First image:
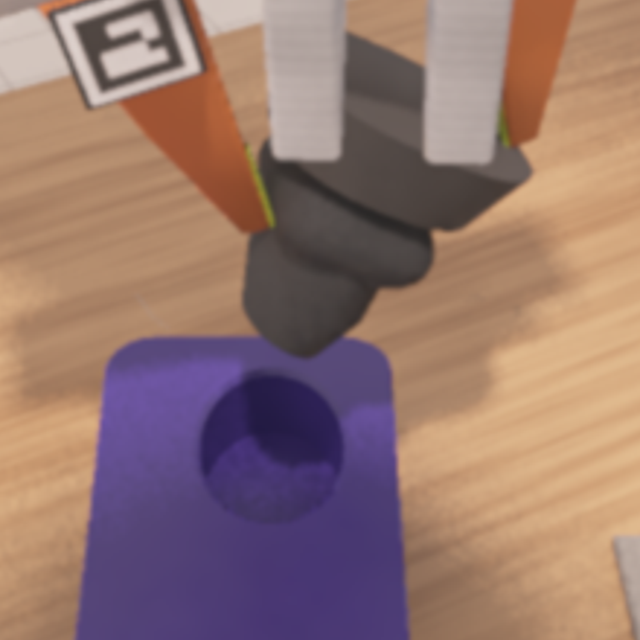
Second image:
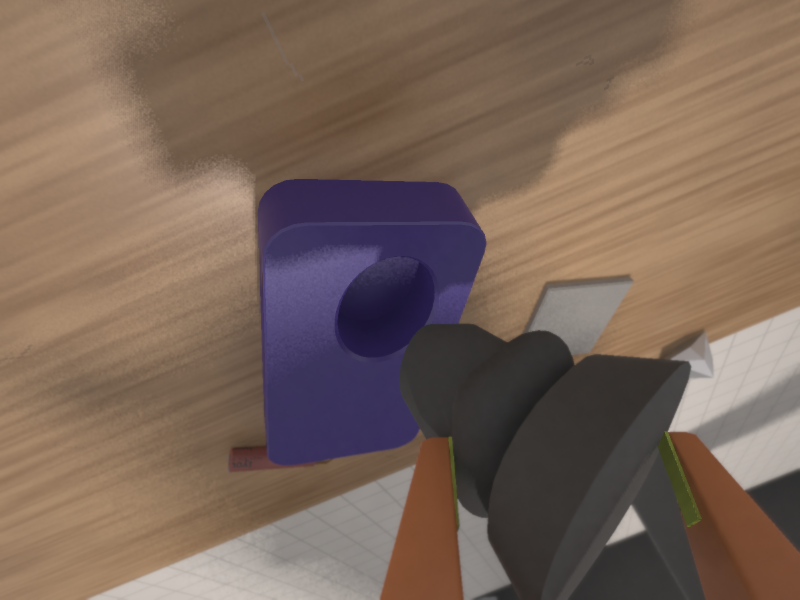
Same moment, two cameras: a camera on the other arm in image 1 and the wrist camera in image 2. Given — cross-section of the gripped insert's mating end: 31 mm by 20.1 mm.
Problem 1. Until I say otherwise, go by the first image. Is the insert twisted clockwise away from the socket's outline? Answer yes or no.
No
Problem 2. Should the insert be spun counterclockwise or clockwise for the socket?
Clockwise
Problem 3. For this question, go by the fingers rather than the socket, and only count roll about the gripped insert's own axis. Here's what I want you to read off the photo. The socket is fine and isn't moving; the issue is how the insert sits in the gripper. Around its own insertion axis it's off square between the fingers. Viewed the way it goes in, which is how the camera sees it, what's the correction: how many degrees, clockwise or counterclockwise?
2.7 degrees clockwise
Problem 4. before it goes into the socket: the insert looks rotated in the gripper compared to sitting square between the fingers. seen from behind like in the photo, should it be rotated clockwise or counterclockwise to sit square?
clockwise
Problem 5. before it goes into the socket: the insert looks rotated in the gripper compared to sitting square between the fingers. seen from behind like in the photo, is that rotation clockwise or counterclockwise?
counterclockwise
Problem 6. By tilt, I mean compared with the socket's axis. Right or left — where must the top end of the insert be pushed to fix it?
It must be pushed to the left.
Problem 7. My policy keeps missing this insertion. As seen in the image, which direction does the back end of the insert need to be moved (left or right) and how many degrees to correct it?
Left, 26.4 degrees
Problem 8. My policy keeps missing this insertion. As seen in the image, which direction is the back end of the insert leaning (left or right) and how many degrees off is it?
Right, 26.4 degrees
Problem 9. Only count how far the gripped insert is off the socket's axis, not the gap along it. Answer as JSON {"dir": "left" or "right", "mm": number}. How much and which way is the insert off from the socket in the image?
{"dir": "right", "mm": 1.7}
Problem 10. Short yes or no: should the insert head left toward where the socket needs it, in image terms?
Yes
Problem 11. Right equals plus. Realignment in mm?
-1.7 mm
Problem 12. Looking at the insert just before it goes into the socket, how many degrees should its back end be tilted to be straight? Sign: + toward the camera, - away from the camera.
+15.3°
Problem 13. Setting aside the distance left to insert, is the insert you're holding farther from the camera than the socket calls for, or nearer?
Farther
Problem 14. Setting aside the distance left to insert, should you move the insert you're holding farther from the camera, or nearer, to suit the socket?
Nearer
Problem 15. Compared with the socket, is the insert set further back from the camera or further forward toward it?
Further back
